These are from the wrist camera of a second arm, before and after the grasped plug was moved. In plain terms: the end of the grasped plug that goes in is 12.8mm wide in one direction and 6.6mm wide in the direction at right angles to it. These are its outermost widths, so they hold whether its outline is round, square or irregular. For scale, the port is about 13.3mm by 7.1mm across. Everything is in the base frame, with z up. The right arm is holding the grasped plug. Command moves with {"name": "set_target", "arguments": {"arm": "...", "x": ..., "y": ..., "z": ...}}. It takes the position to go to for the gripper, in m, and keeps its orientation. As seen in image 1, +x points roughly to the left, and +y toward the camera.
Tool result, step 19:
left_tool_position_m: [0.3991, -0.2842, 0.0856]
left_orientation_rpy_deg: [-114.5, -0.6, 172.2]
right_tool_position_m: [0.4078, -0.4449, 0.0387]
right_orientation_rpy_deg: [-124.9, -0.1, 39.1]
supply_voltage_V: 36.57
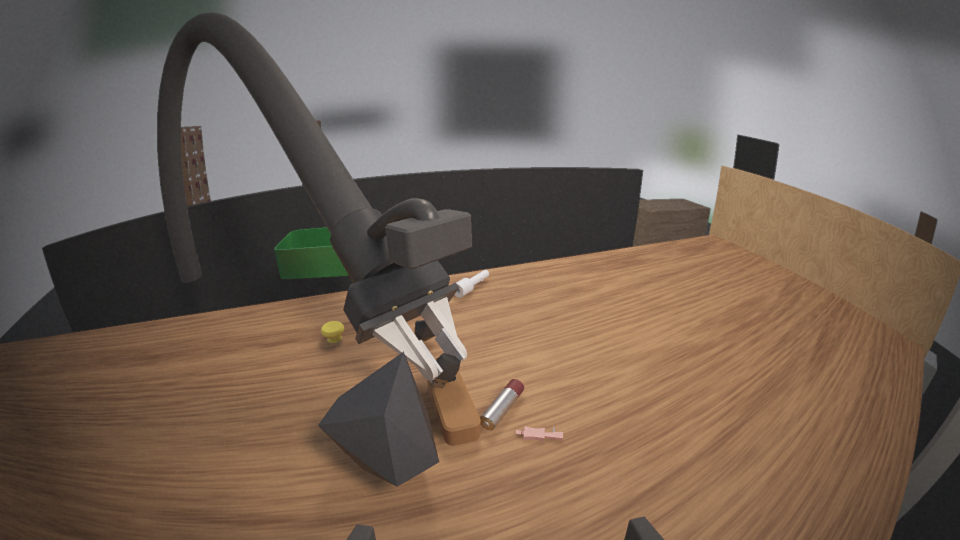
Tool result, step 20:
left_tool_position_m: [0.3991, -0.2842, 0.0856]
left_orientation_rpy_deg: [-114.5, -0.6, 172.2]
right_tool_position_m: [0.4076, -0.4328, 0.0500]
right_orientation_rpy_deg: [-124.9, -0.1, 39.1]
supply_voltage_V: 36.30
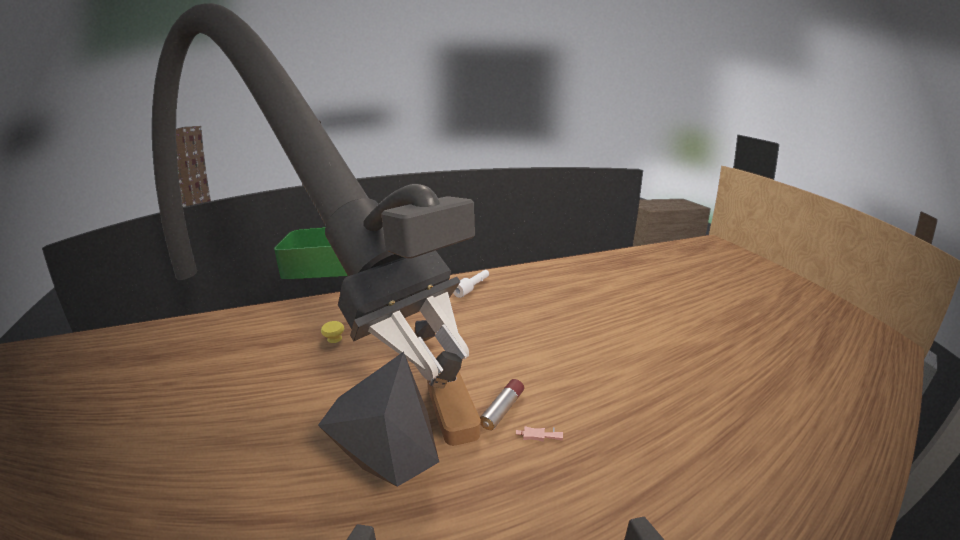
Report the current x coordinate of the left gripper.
0.3991
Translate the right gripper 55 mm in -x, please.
{"name": "set_target", "arguments": {"arm": "right", "x": 0.3526, "y": -0.4328, "z": 0.0500}}
